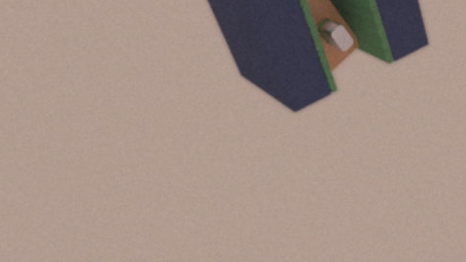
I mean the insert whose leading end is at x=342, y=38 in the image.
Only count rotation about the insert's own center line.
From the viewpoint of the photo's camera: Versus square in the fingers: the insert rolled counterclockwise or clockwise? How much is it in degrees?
18° counterclockwise
